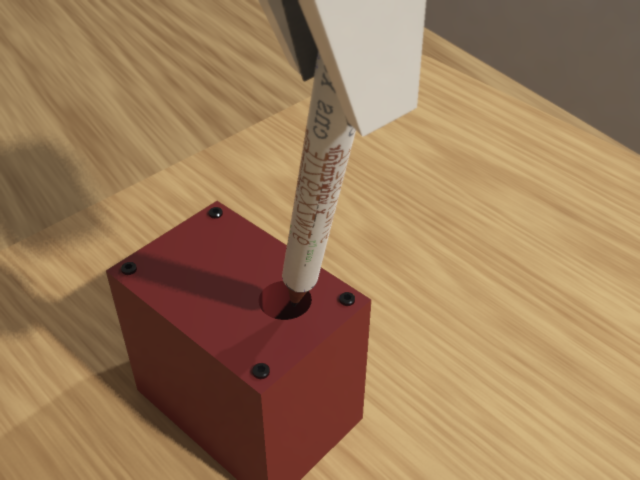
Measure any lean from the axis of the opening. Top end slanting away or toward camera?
toward

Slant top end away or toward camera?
away

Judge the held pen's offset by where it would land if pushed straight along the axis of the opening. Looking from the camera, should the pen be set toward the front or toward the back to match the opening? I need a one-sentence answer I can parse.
It should be set toward the back.

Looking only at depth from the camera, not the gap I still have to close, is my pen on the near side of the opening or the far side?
It's on the near side.

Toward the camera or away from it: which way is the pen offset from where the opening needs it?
Toward

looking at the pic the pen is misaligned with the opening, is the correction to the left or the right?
to the left

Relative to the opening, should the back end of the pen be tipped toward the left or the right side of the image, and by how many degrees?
Toward the left side, 5 degrees

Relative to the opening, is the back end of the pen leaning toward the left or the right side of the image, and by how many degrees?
Toward the right side, 5 degrees

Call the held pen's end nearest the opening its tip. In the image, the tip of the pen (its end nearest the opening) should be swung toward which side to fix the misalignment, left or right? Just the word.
right
